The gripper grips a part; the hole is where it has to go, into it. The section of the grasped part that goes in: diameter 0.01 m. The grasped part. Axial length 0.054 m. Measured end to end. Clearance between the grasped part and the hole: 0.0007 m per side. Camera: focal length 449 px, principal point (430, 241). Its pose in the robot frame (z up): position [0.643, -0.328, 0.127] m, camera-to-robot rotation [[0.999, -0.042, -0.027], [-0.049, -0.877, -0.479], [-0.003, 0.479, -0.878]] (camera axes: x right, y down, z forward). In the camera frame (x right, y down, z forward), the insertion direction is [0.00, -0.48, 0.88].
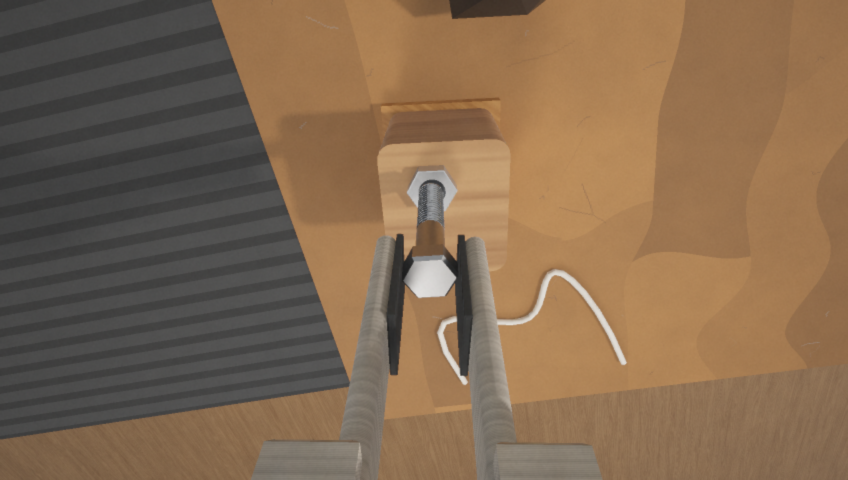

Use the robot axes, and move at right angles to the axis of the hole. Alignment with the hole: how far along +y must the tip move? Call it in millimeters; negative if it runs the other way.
-3.0
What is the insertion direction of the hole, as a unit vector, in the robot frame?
[0.00, 0.00, -1.00]
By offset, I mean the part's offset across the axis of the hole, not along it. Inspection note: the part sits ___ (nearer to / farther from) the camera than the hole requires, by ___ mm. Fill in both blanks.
Nearer to, 3.0 mm
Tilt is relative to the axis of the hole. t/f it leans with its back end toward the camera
false
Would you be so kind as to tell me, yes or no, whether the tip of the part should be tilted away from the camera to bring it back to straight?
Yes
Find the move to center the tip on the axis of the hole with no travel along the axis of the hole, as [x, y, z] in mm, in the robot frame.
[0.3, -3.0, 0.0]
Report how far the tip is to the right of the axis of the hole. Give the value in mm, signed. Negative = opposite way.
-0.5
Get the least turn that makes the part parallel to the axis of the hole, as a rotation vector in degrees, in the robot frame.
[-5, 0, 0]
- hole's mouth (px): (432, 192)
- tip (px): (430, 193)
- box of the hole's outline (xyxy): [418, 179, 445, 204]
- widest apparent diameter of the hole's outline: 27 px
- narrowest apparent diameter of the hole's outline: 25 px
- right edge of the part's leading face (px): (443, 193)
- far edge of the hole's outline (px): (432, 204)
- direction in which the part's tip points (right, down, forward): [0.01, -0.56, 0.83]
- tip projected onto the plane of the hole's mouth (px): (431, 185)
